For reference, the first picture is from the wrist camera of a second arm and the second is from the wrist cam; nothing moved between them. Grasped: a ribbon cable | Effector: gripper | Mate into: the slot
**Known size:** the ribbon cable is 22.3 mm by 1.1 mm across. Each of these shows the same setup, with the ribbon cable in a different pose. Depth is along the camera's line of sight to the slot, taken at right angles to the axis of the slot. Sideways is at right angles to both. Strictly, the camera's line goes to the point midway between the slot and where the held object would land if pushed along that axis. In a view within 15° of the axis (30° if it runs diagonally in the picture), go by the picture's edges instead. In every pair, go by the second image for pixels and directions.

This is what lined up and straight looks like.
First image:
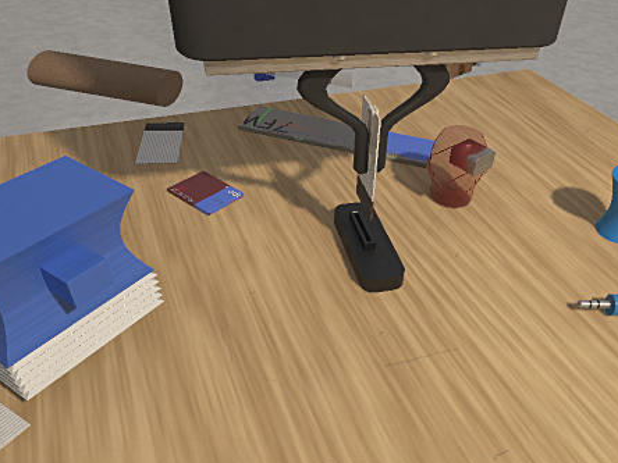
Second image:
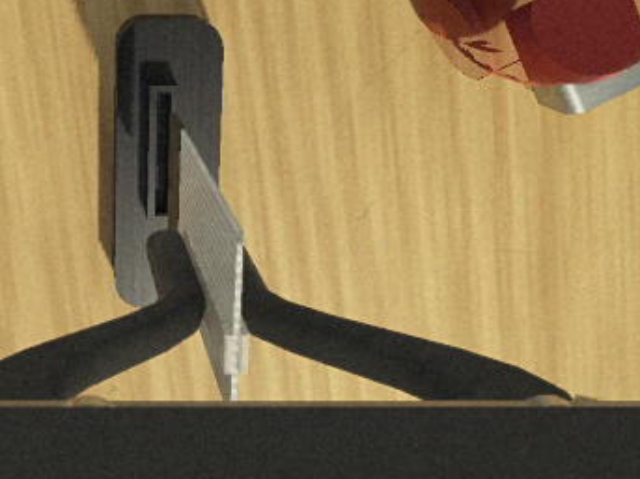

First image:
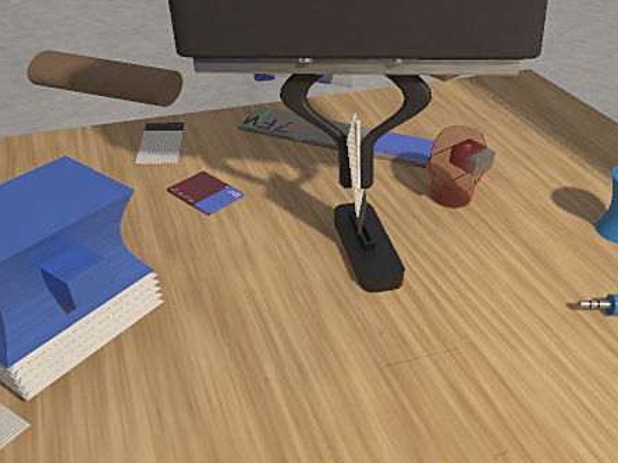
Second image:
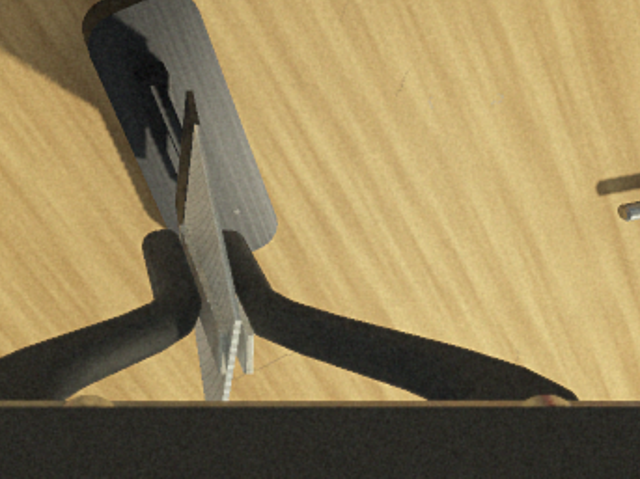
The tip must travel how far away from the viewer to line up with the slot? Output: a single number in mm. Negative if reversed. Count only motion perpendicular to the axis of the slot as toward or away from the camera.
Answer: 0.4

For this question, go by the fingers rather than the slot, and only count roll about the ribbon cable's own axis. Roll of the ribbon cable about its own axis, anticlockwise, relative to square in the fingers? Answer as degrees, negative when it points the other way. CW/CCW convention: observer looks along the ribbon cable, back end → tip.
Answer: -1

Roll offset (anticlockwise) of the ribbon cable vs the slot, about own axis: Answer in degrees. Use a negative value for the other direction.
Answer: -24

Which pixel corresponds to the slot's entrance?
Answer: (179, 139)
